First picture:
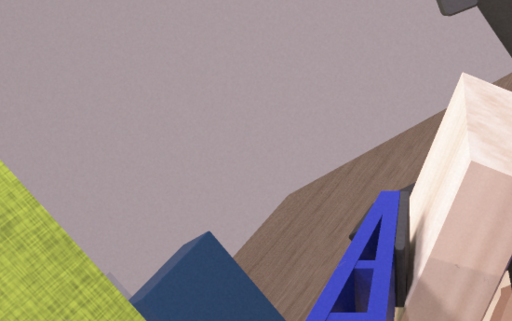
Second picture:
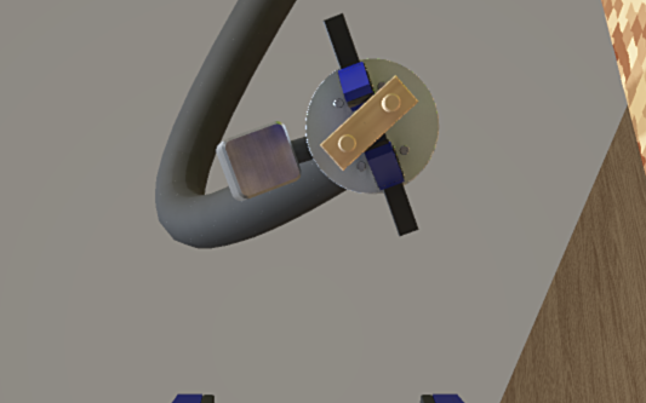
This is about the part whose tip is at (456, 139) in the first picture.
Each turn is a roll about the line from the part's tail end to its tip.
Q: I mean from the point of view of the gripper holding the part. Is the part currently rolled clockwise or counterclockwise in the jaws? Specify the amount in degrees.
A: 22° clockwise

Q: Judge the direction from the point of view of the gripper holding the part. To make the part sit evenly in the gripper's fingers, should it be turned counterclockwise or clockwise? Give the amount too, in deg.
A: 22° counterclockwise

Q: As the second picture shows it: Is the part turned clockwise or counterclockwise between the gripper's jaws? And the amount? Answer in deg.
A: 22° counterclockwise

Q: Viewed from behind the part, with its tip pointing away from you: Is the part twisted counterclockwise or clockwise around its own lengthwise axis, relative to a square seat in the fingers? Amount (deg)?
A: 22° clockwise

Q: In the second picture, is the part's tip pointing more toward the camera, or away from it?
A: toward
